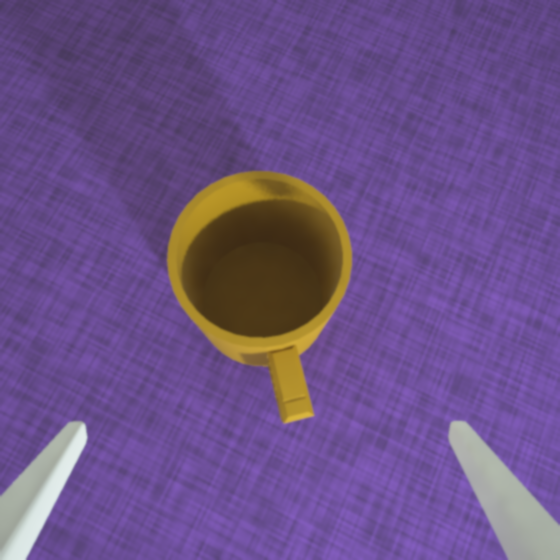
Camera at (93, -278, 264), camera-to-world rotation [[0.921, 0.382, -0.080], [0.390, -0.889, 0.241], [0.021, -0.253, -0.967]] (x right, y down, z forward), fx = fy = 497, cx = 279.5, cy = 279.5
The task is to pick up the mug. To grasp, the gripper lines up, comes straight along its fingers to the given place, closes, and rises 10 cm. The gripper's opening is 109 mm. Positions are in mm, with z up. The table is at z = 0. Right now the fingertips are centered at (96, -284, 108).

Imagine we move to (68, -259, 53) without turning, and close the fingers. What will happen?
It's held firmly, and lifts cleanly.

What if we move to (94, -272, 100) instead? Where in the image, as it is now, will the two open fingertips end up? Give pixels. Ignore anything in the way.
(109, 392) and (447, 392)

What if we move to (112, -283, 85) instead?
(153, 443) and (470, 443)

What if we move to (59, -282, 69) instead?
(38, 384) and (325, 384)
